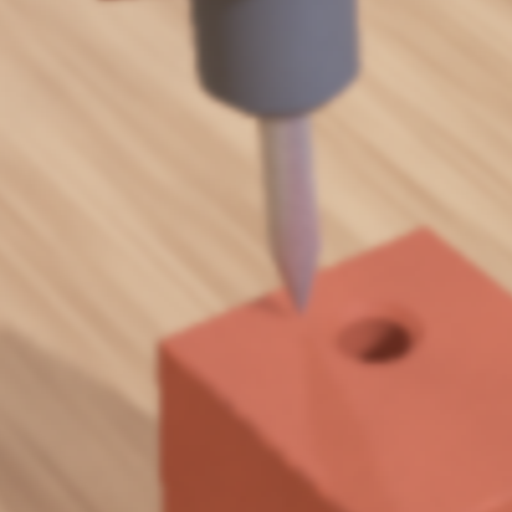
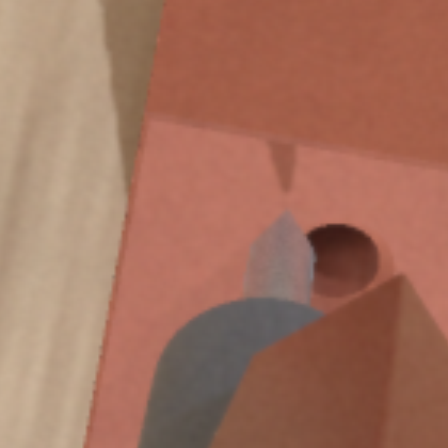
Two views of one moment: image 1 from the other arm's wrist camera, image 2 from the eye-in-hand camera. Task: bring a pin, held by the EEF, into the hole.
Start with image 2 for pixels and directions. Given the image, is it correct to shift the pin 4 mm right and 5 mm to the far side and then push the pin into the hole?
Not yet. Tilt the pin's rear end 4° to the far side, pivoting on its leading end. Then make that move, and slide it straight in.
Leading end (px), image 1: (300, 313)
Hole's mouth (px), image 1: (374, 331)
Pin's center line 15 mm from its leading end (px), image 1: (287, 164)
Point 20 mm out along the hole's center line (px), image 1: (379, 134)
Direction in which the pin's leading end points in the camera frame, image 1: [0.05, 0.85, 0.53]
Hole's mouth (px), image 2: (336, 268)
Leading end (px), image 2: (286, 214)
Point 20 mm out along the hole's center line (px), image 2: (335, 435)
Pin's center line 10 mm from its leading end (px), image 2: (278, 281)
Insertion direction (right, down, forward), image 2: [-0.12, -0.48, 0.87]
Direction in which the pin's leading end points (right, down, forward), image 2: [-0.09, -0.41, 0.91]
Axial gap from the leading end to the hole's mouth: 1 mm
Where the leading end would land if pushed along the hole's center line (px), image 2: (287, 206)
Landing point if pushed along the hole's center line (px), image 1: (300, 323)
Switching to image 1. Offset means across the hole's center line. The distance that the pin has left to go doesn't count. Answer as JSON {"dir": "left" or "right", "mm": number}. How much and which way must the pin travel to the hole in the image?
{"dir": "right", "mm": 6}
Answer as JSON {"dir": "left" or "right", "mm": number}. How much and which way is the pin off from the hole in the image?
{"dir": "left", "mm": 6}
